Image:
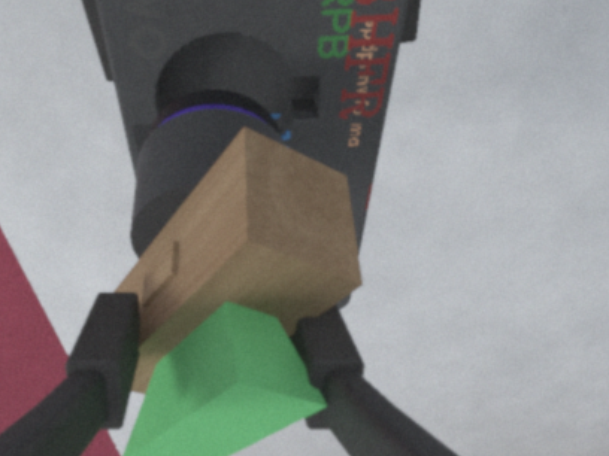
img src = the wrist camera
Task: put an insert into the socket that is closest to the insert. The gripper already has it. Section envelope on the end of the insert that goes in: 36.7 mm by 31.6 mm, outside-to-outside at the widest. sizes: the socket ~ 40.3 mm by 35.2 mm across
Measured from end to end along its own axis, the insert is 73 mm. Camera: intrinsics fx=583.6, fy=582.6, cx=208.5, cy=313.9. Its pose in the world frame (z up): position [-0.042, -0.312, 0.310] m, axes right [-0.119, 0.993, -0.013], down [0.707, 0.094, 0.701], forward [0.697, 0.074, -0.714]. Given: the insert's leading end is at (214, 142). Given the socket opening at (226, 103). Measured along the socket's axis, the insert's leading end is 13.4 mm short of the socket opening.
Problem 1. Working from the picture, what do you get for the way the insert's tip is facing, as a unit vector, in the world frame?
[-0.24, -0.03, -0.97]
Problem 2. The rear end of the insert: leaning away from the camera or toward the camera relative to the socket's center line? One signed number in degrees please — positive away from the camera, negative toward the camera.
5.0
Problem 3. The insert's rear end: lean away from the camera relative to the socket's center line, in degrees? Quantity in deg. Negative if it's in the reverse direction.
5.0
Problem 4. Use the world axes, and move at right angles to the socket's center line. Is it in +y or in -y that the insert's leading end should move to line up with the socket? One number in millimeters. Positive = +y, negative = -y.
2.4
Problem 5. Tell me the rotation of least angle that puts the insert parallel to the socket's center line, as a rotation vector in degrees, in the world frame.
[2, -5, 0]
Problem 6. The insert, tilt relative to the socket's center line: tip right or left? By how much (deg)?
Left, 1.2°
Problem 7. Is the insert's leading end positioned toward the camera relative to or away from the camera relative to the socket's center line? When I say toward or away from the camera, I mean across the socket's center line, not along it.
Away
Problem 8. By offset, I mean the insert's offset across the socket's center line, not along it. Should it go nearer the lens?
Yes
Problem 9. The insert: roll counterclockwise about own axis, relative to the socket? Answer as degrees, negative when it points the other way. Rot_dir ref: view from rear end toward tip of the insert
-34.3
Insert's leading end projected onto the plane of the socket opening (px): (216, 109)
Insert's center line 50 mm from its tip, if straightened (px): (207, 309)
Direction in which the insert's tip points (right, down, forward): [0.01, -0.85, 0.53]
